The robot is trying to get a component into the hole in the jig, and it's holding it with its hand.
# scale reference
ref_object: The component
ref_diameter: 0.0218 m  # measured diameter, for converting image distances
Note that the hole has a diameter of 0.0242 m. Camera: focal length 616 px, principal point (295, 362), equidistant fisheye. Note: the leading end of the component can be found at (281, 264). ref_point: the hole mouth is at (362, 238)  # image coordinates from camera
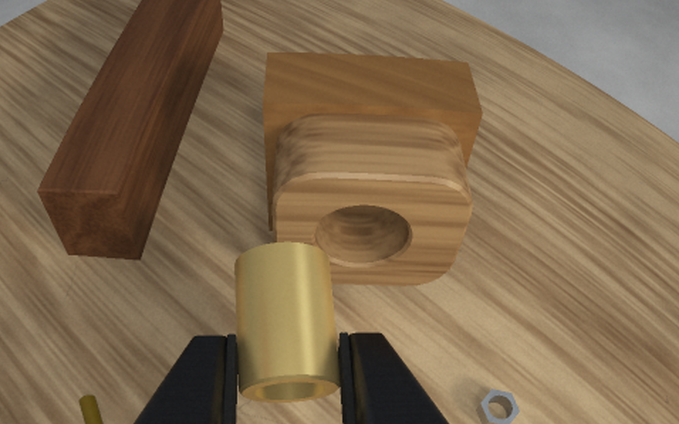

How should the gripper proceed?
Swing the component's rear end 5° left and 10° closer to the camera, pivoting on its leading end. Move the component 0.0194 m right and 0.0097 m farther from the camera. Then push it straight in.
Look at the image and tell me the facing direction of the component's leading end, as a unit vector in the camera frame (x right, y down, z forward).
[-0.07, -0.96, 0.29]
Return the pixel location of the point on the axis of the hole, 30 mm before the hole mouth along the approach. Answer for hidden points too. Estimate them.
(366, 341)
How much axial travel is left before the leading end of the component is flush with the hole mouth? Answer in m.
0.0152 m
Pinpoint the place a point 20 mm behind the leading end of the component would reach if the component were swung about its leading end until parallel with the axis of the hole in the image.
(278, 340)
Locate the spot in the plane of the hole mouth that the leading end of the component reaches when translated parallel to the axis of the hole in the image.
(284, 214)
